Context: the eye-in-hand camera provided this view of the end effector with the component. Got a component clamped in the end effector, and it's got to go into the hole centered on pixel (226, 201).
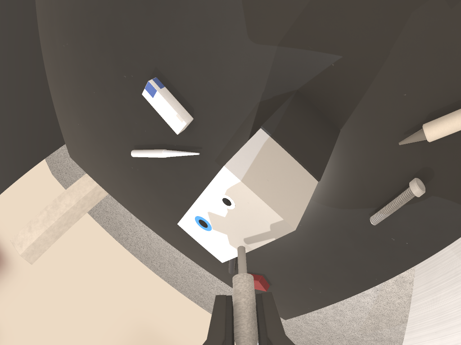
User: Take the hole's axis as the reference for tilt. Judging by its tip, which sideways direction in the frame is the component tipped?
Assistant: Left

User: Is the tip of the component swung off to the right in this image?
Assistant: No.

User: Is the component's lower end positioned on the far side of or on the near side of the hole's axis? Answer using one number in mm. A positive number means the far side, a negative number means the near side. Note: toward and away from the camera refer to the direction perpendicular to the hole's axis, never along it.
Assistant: +22

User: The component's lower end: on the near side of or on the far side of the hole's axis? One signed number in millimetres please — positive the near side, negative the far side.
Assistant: -22

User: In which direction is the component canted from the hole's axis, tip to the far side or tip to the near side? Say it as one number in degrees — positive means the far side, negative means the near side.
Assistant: +17.6

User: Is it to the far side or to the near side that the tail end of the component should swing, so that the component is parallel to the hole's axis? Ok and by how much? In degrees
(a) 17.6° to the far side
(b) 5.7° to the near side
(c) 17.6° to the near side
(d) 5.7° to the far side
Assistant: a

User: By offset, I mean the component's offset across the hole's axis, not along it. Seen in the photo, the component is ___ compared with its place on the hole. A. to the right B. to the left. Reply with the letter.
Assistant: A
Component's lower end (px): [241, 247]
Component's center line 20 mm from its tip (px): [243, 282]
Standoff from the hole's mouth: 3 mm
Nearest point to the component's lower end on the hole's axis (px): [223, 205]
